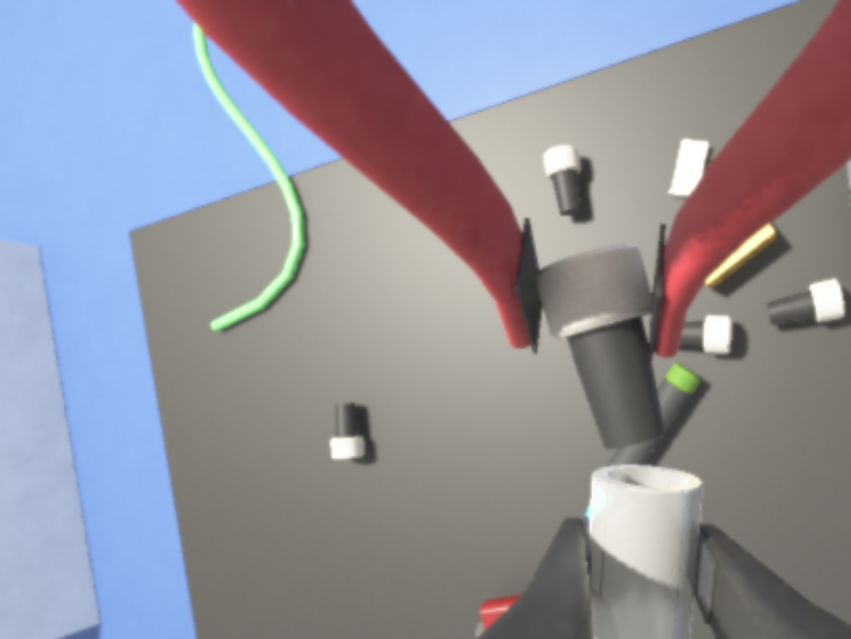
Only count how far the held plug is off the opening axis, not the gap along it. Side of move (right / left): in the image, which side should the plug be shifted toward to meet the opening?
Right
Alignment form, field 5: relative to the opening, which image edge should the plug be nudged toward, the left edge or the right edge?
Right edge
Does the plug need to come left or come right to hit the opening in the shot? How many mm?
Right, 2.7 mm
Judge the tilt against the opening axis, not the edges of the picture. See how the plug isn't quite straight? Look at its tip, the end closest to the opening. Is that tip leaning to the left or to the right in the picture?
Right
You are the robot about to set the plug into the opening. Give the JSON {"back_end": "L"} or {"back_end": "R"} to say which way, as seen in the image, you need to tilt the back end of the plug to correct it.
{"back_end": "R"}
